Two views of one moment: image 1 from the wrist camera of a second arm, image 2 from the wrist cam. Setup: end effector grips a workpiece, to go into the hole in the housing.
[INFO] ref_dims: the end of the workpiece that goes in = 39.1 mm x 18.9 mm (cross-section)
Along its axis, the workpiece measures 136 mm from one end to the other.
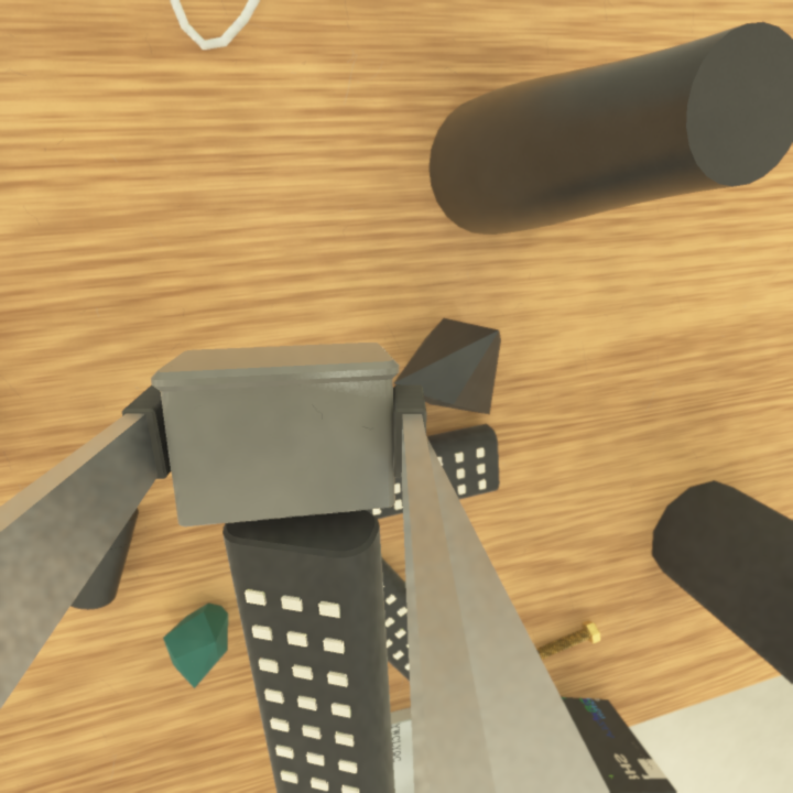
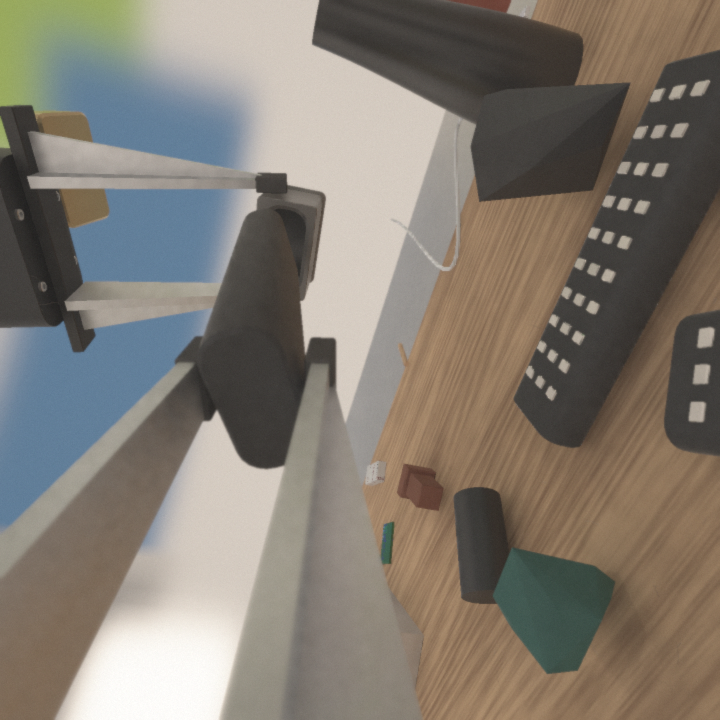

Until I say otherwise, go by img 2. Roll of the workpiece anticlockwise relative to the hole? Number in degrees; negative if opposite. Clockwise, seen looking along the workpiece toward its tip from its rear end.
23
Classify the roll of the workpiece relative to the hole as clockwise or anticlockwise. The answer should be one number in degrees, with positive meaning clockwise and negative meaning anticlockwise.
-23
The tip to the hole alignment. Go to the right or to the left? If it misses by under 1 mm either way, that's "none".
right
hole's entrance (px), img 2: (282, 251)
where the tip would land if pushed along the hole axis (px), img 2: (273, 246)
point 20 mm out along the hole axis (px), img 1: (297, 561)
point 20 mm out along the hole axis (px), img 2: (274, 263)
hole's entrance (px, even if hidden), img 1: (291, 491)
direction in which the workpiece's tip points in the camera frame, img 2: [-0.15, -0.46, 0.87]
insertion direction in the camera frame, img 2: [0.01, -0.48, 0.88]
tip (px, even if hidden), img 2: (271, 250)
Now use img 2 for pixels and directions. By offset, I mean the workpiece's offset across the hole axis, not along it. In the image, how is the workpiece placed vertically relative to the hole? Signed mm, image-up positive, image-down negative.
+2.6 mm
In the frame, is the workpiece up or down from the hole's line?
It's up from the line in the frame.
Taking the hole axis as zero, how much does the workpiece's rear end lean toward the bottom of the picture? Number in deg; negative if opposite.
-1
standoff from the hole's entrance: 6.6 mm
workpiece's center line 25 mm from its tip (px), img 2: (270, 265)
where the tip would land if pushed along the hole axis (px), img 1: (298, 497)
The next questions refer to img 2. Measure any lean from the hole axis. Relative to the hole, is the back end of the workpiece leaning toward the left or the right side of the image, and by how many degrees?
Toward the right side, 9 degrees
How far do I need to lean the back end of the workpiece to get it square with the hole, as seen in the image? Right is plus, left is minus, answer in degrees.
-9°
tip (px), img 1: (300, 522)
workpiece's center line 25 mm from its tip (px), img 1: (310, 598)
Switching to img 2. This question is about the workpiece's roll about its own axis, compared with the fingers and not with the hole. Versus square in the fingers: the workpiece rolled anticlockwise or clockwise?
anticlockwise
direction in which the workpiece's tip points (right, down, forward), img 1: [-0.03, -0.92, -0.40]
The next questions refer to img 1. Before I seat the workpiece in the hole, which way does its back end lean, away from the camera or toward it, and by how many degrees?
Away from the camera, by 9 degrees.
